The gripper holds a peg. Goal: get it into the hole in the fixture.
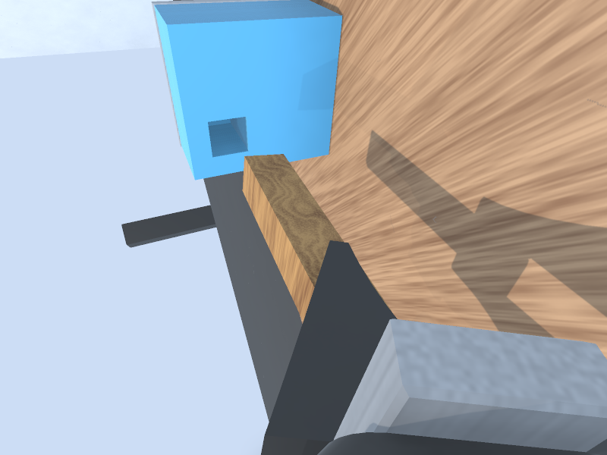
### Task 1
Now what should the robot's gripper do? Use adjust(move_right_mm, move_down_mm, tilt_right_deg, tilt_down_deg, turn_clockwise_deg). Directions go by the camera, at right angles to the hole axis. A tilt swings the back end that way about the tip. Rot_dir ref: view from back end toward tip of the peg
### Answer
adjust(-3.8, 2.5, 2, 0, -7)
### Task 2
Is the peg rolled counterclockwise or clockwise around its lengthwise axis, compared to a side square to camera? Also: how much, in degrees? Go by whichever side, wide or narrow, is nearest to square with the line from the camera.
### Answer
30° clockwise
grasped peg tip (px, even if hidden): (262, 171)
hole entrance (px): (229, 137)
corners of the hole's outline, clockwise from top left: (207, 121), (246, 116), (248, 151), (212, 157)
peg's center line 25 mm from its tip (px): (282, 206)
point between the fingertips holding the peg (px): (327, 280)
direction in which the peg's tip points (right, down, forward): [-0.37, -0.62, 0.69]
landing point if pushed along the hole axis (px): (236, 131)
